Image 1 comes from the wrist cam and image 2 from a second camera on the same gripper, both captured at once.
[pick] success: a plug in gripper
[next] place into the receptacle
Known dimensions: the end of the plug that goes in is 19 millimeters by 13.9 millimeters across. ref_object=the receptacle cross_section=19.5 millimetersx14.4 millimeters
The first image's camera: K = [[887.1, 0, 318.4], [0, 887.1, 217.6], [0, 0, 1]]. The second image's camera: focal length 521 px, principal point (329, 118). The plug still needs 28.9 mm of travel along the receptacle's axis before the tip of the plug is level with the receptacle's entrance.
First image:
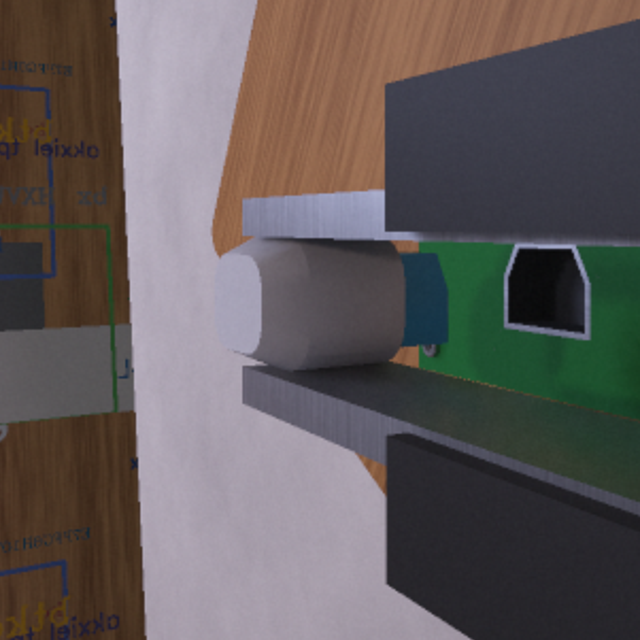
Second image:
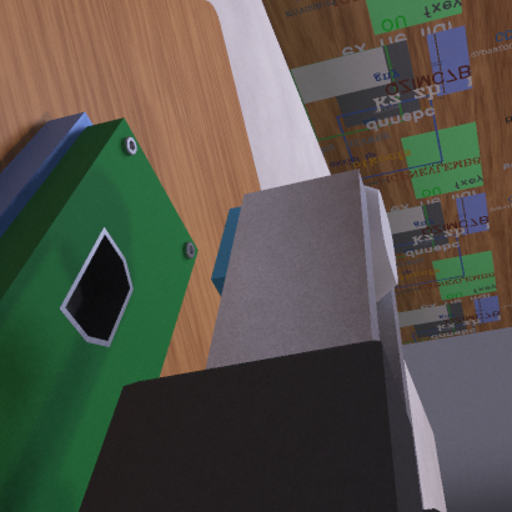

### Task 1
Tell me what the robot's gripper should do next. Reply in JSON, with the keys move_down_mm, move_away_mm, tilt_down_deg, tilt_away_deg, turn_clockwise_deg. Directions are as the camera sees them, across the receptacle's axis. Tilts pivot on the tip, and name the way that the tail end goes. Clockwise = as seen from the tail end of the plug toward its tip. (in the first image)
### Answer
{"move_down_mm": 0.0, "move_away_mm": 0.0, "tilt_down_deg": 0, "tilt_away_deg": 0, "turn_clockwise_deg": 0}
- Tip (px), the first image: (413, 294)
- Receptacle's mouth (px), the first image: (544, 288)
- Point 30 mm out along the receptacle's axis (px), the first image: (408, 294)
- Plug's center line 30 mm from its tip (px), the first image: (247, 302)
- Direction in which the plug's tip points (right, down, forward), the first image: [0.87, 0.00, 0.49]
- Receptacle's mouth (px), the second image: (103, 291)
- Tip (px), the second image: (232, 265)
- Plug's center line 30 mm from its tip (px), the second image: (378, 237)
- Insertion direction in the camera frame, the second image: [-0.96, 0.22, 0.15]
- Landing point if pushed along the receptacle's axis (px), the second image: (103, 291)
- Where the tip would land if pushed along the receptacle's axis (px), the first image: (544, 288)
